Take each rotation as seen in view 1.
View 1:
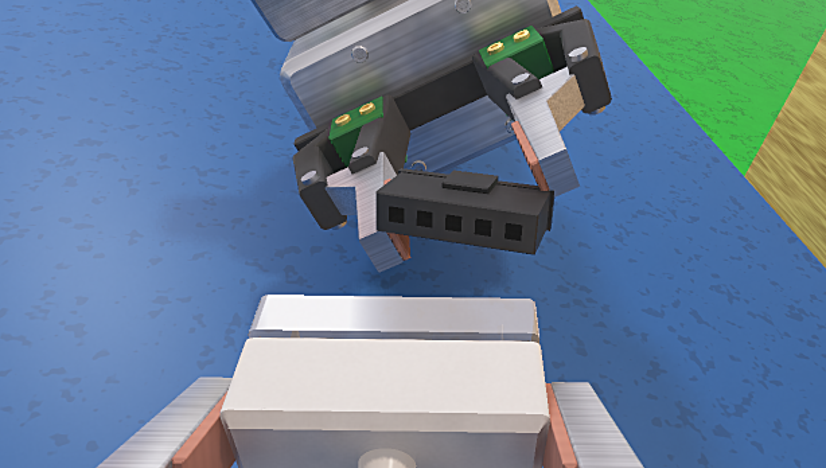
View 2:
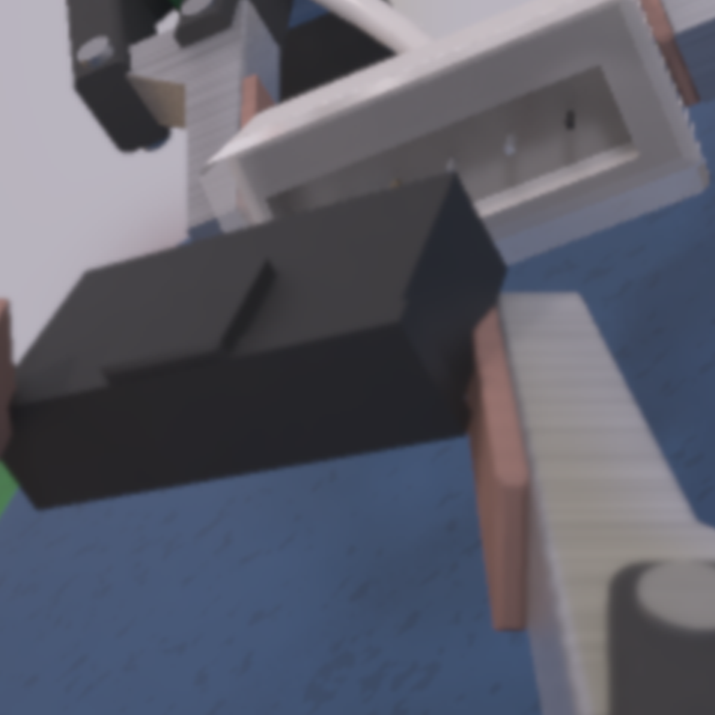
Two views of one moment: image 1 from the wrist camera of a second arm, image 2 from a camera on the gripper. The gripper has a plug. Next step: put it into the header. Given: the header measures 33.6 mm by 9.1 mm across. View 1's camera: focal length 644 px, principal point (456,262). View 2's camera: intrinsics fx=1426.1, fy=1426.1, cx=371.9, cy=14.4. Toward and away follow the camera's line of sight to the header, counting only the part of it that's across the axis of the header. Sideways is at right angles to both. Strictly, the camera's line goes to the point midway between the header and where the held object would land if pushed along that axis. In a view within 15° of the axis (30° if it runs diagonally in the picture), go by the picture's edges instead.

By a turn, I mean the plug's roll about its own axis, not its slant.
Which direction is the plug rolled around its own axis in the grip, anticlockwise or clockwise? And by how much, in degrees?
27.7° clockwise
